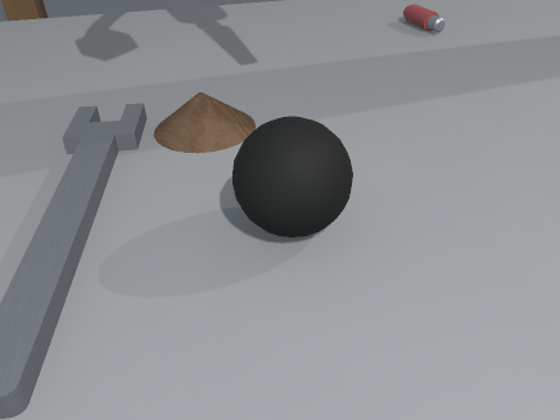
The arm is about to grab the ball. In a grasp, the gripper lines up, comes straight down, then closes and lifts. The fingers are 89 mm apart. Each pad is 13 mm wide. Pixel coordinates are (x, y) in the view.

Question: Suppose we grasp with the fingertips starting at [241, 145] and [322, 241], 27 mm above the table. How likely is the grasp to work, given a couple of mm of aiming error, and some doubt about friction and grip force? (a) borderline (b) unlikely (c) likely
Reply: c
